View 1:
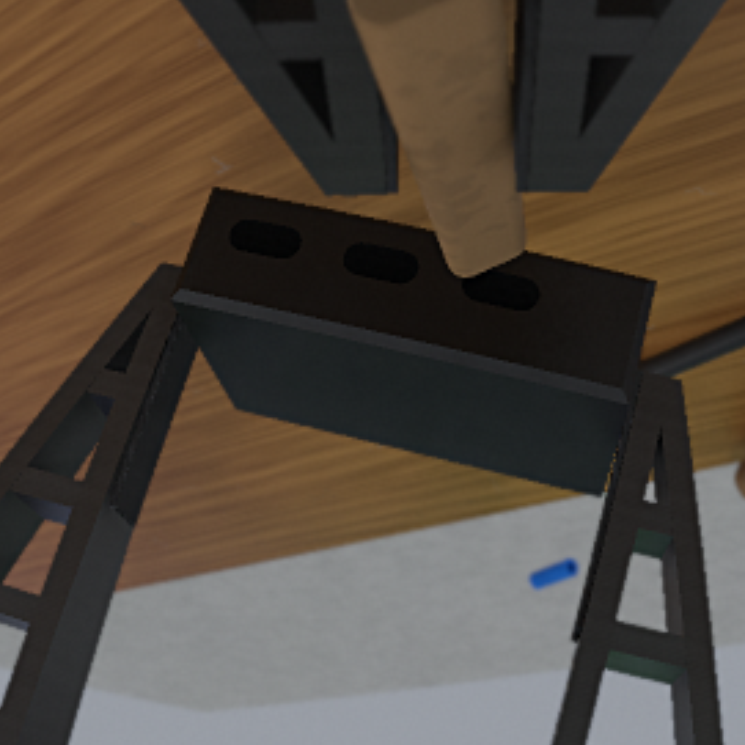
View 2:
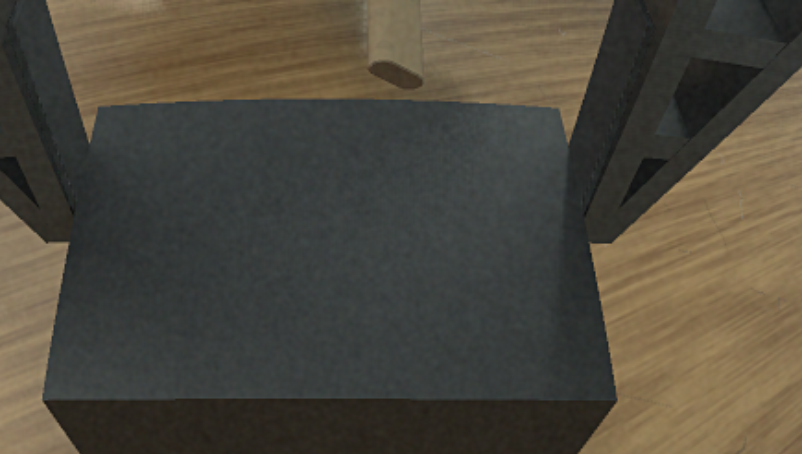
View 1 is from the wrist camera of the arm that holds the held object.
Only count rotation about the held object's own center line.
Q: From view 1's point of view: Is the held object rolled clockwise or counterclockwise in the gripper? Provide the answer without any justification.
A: Counterclockwise
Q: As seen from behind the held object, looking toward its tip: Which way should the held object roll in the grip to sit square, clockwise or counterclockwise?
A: Clockwise
